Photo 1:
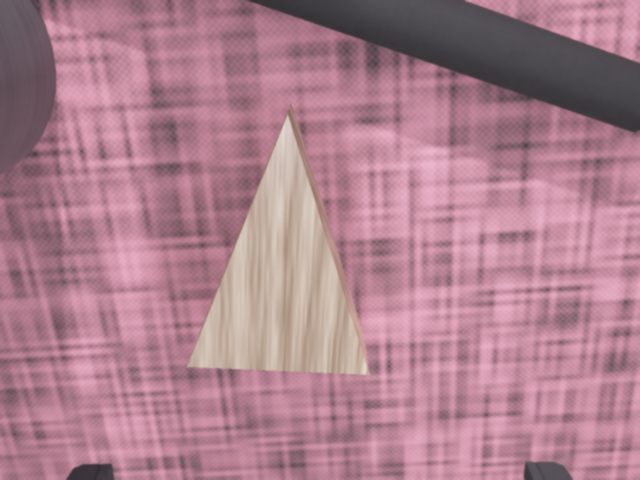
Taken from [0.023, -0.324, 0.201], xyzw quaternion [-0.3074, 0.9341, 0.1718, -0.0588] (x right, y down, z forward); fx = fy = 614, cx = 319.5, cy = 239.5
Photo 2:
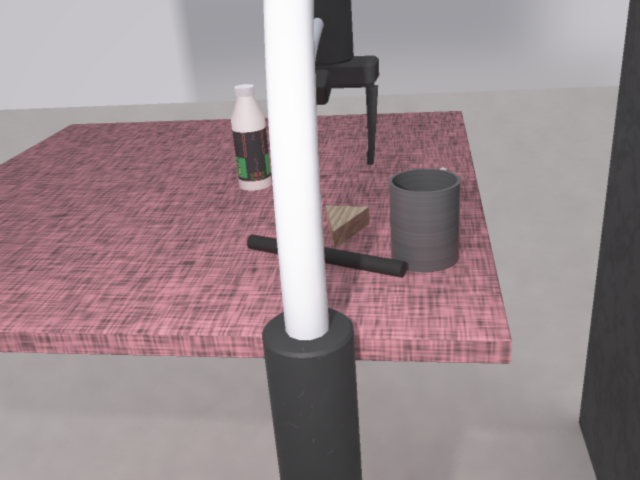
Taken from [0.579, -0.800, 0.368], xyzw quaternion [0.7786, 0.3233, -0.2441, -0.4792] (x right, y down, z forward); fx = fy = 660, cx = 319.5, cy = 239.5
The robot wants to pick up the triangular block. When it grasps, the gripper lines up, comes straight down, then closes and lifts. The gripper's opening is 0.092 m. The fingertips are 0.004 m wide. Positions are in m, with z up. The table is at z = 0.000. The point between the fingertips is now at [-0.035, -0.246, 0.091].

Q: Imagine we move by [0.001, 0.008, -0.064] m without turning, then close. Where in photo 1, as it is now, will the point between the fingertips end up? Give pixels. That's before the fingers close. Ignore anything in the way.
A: [302, 344]

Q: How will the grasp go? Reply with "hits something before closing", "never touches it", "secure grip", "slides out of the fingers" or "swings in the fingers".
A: never touches it
